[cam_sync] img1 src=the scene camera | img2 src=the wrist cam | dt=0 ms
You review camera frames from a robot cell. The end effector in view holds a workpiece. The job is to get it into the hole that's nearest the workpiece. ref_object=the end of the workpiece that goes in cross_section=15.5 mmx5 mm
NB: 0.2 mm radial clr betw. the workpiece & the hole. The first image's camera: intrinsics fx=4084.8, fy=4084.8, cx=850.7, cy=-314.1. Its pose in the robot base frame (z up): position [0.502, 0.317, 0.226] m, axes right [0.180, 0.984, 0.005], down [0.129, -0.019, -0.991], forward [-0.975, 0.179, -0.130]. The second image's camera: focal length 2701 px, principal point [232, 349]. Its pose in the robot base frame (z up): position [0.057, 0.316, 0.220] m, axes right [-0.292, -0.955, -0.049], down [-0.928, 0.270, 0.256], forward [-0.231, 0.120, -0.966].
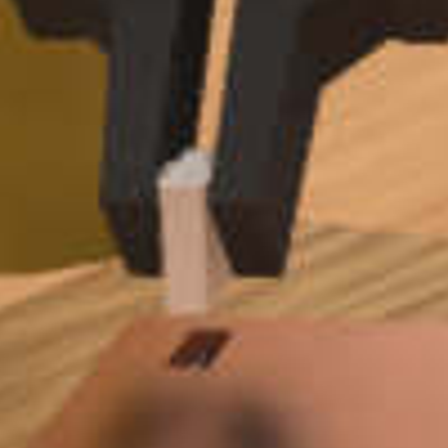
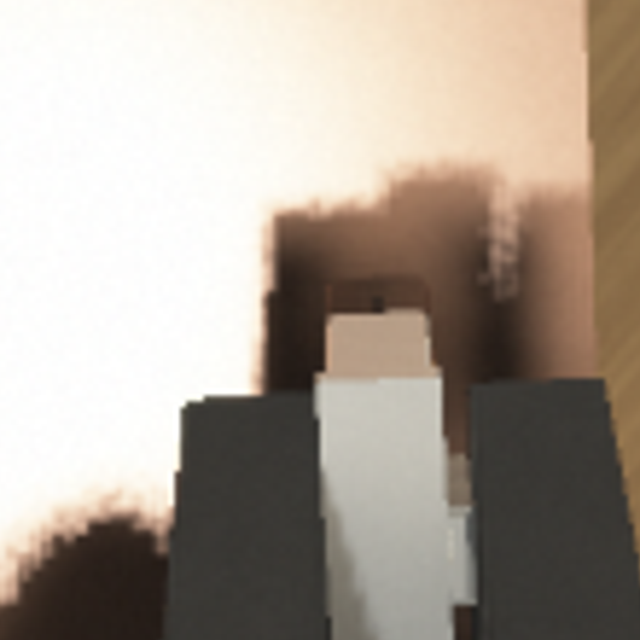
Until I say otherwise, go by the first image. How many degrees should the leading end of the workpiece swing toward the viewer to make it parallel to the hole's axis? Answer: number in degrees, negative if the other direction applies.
0
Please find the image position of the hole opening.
[199, 348]
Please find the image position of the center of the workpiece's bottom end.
[199, 296]
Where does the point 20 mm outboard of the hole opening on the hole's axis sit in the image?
[197, 186]
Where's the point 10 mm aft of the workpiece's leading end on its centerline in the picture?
[197, 215]
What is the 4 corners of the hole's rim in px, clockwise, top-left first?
[191, 329], [235, 330], [208, 368], [163, 367]
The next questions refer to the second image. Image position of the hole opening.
[383, 423]
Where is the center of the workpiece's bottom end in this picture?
[384, 459]
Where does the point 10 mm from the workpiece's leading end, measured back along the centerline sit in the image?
[386, 520]
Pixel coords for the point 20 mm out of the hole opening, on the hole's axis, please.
[385, 546]
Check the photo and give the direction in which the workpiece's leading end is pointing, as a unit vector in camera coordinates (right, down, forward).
[0.04, -0.25, 0.97]
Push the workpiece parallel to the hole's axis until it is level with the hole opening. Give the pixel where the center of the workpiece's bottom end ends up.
[383, 423]
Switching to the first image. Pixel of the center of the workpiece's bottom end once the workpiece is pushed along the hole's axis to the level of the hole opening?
[199, 348]
